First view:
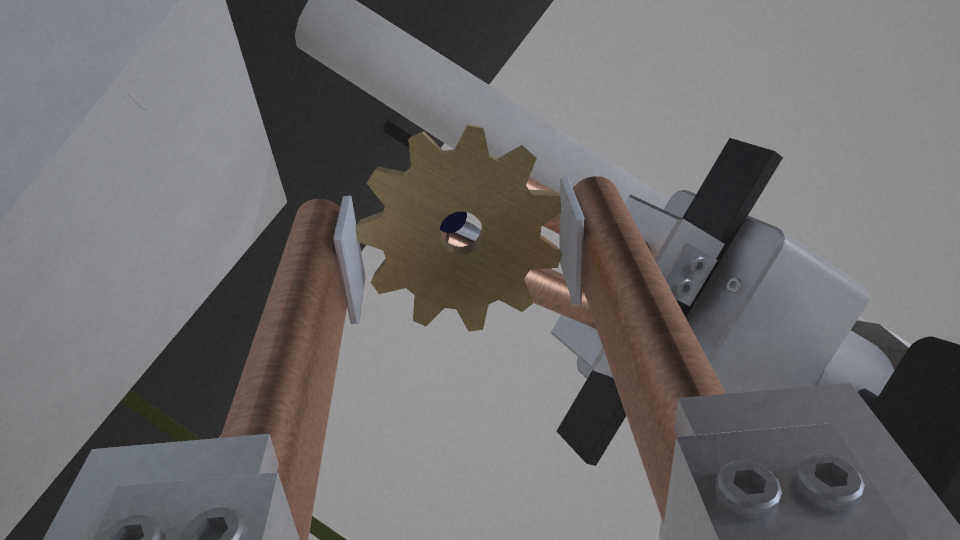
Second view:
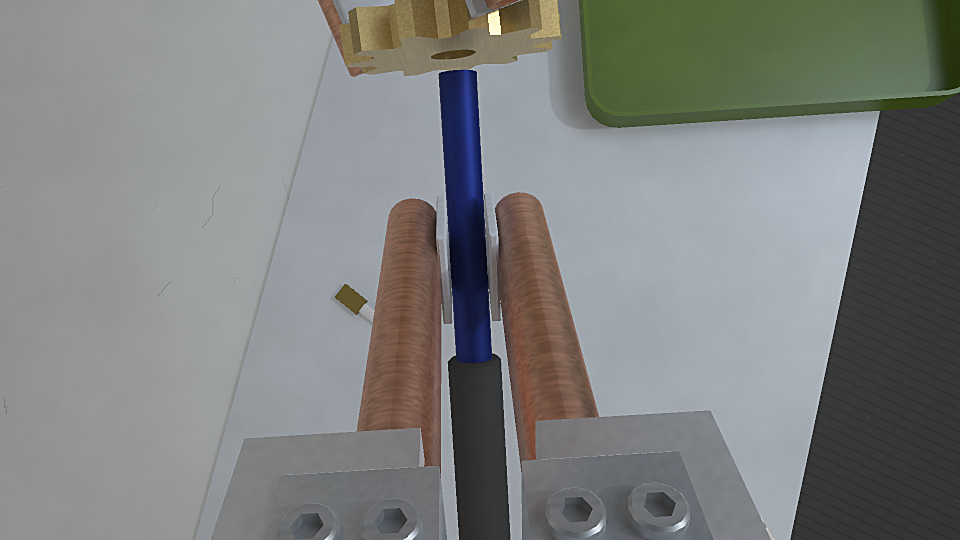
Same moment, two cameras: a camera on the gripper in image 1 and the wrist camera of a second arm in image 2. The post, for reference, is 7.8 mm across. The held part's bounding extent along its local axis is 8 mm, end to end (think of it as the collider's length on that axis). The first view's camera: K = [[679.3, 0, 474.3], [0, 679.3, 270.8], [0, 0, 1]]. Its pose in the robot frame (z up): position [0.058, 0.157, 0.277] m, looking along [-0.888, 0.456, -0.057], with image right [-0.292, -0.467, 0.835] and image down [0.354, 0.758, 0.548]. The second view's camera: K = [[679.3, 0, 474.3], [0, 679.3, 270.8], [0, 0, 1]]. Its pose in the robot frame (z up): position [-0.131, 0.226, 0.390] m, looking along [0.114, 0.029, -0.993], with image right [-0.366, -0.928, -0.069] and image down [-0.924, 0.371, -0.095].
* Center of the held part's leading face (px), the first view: [460, 226]
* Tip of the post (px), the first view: [449, 215]
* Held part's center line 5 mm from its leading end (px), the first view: [460, 230]
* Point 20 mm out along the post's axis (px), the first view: [453, 229]
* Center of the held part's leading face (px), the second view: [453, 54]
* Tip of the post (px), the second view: [457, 72]
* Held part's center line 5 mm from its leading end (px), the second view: [450, 28]
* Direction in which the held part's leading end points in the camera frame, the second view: [0.12, 0.98, 0.13]
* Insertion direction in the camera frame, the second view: [0.06, 0.99, 0.14]
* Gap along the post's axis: 3.1 mm
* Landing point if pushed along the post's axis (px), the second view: [454, 70]
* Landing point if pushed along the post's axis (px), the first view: [459, 224]

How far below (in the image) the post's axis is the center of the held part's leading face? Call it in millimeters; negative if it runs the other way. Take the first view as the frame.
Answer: 1.9

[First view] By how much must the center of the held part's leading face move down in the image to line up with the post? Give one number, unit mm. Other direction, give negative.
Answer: -1.9

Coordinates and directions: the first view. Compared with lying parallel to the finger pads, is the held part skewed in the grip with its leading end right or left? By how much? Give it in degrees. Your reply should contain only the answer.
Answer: 0°

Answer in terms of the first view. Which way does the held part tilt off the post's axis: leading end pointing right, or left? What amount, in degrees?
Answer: Right, 2°

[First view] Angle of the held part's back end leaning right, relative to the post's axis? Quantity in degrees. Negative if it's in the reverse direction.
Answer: -2

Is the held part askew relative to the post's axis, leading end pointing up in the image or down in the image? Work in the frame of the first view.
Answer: Up

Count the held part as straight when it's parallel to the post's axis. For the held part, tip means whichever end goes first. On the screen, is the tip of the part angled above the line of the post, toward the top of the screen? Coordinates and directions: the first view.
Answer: Yes

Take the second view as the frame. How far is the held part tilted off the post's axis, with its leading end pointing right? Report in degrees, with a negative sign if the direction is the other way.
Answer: 3

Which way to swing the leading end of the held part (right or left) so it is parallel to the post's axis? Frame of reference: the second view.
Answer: Left
